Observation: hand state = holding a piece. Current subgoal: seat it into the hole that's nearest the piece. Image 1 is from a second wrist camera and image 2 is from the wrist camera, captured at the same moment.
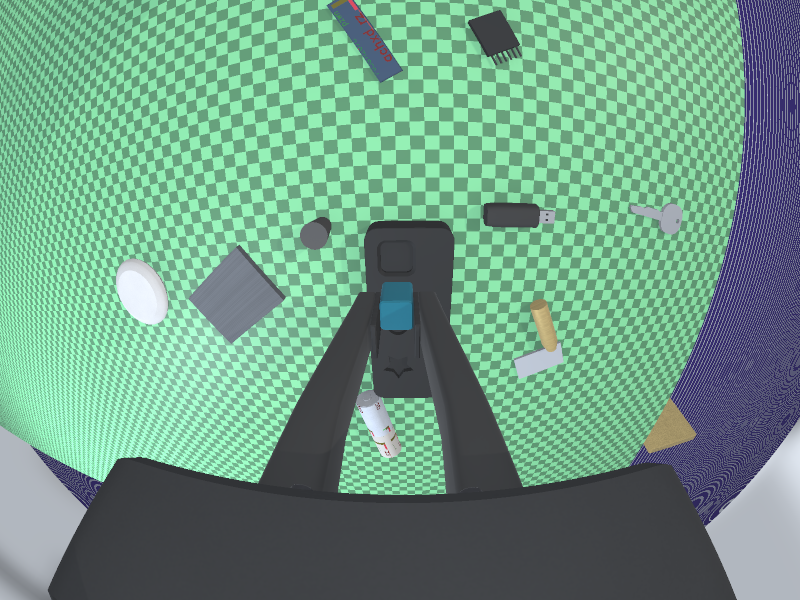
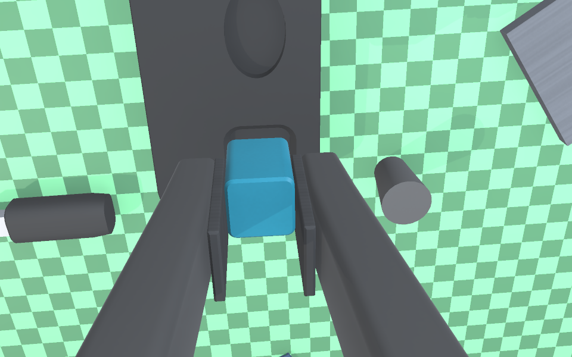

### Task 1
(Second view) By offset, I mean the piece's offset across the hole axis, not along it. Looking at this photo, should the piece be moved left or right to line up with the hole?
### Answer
It should be moved right.

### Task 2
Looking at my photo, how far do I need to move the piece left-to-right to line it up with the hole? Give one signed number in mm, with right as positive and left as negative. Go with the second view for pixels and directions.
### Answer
+1 mm

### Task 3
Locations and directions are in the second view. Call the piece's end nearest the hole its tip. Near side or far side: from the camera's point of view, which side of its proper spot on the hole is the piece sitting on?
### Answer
Near side

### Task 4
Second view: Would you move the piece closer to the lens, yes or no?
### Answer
No

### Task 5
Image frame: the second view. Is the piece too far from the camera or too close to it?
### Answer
Too close to the camera, by 11 mm.
